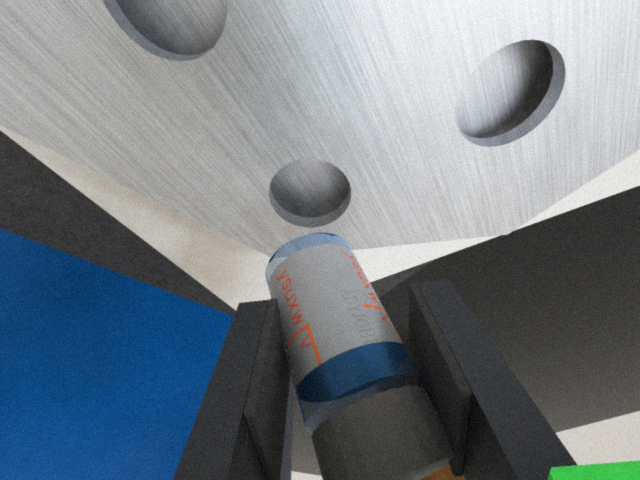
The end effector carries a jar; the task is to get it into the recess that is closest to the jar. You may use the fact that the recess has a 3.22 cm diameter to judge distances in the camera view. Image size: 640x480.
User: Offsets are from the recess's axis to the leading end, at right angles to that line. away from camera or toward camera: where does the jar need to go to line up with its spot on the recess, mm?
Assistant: away from camera, 3 mm

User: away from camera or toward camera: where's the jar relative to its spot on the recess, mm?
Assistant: toward camera, 3 mm

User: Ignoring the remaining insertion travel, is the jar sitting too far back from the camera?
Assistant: No.

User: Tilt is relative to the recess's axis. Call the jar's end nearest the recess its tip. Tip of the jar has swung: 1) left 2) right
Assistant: 1

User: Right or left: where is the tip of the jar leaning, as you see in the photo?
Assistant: left

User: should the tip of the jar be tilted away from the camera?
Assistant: yes

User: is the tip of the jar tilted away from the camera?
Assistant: no
